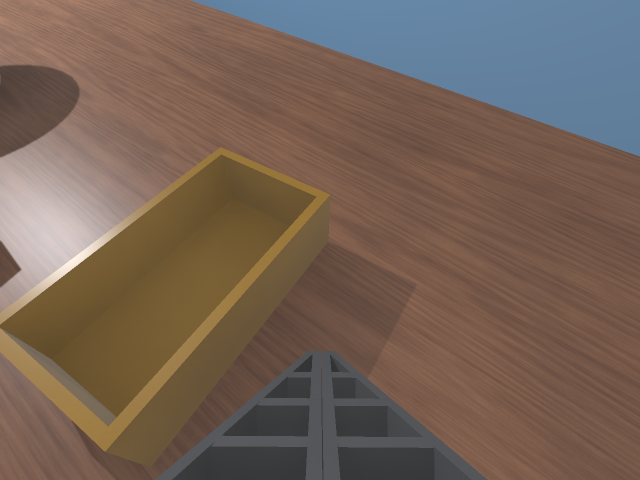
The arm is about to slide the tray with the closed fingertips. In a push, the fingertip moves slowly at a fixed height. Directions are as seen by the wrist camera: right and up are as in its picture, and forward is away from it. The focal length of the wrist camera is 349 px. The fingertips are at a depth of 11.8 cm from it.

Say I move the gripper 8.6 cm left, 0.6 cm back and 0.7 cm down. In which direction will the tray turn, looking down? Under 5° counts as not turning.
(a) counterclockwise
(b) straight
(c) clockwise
c

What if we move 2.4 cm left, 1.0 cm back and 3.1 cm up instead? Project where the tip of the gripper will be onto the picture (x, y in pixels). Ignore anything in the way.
(242, 267)

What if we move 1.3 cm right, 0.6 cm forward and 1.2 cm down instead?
(356, 384)
